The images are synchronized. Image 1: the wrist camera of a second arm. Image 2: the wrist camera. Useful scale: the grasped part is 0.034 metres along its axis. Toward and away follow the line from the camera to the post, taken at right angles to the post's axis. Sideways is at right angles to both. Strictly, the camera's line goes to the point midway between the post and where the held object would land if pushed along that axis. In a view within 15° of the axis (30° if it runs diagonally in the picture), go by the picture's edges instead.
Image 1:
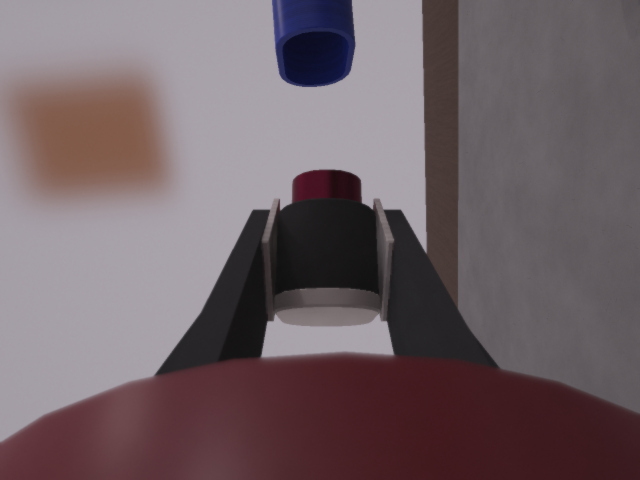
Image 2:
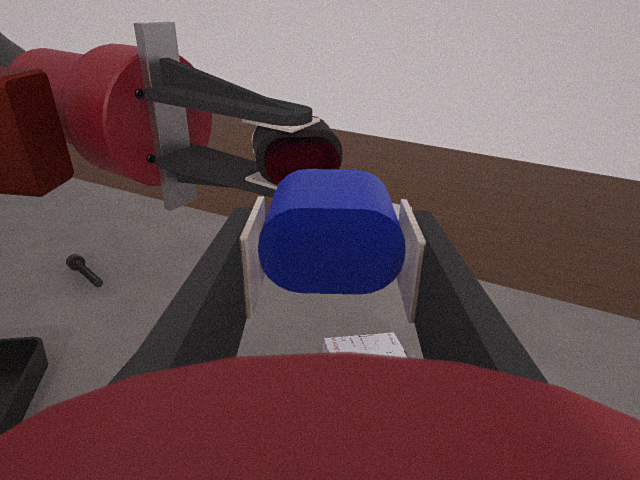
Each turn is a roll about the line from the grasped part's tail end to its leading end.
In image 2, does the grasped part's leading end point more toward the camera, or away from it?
Away
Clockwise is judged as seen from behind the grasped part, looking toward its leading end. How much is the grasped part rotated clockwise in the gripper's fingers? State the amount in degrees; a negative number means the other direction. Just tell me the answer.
0
